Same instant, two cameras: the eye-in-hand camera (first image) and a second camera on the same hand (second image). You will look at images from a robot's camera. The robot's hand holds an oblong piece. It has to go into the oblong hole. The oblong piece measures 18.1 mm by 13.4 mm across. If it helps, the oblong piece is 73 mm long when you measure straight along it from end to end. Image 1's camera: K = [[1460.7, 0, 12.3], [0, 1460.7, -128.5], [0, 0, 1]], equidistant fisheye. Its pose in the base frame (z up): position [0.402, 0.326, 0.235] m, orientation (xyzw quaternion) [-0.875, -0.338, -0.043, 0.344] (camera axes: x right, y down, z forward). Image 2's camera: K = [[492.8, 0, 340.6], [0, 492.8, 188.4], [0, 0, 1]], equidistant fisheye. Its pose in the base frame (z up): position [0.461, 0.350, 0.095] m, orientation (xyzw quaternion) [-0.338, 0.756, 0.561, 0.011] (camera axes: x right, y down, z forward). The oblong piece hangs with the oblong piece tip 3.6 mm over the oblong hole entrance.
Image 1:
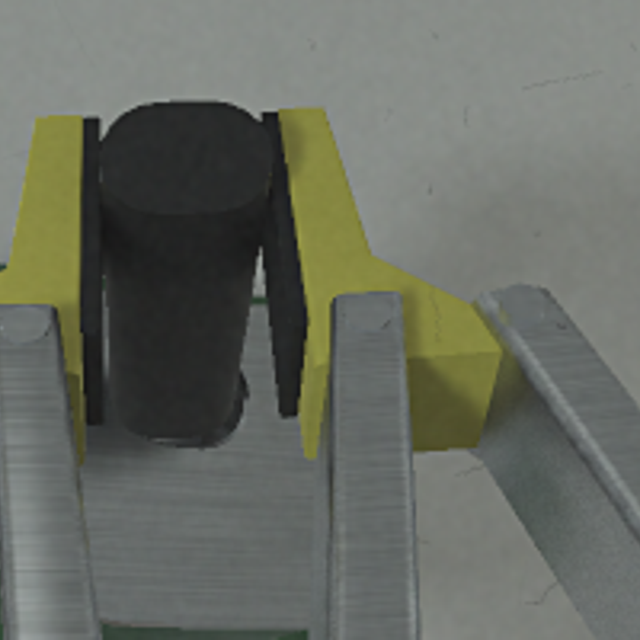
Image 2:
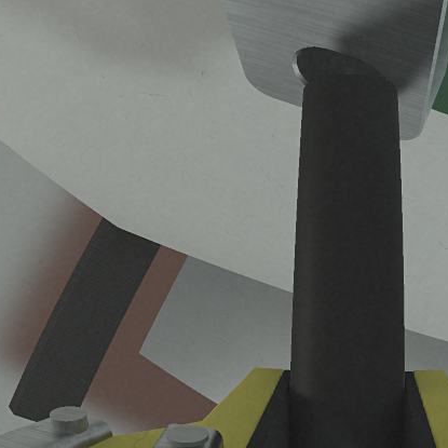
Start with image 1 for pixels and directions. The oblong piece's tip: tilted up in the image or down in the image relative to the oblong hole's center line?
down
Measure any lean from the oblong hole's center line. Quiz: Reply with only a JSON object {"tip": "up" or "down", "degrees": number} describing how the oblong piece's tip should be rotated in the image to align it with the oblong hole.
{"tip": "up", "degrees": 3.5}
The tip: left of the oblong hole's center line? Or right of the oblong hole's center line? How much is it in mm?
3.5 mm left
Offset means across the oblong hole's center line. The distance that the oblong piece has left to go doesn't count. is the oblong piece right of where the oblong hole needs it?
no
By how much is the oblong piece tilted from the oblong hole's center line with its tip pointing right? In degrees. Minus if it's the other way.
22.2
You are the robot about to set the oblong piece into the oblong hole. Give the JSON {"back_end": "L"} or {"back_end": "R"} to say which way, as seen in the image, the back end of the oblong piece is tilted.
{"back_end": "L"}
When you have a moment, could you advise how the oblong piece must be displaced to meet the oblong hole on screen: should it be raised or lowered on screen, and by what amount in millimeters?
Raised, 1.7 mm
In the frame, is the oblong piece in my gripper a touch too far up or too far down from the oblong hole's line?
down
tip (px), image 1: (172, 395)
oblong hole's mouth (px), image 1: (183, 393)
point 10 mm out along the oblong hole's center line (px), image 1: (212, 373)
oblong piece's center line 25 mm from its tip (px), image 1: (176, 331)
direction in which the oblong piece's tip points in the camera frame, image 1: [0.08, 0.65, 0.76]
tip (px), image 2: (350, 94)
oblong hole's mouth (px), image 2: (341, 80)
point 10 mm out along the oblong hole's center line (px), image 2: (320, 119)
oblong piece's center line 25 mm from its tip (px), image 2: (349, 220)
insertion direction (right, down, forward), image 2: [0.40, -0.84, 0.37]
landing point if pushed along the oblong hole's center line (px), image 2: (357, 80)
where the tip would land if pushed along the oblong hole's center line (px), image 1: (163, 402)
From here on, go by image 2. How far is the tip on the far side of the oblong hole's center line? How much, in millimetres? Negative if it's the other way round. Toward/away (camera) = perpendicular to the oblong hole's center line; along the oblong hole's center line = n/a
-2.7
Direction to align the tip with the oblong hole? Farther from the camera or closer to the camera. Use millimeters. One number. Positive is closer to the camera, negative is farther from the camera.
-2.7
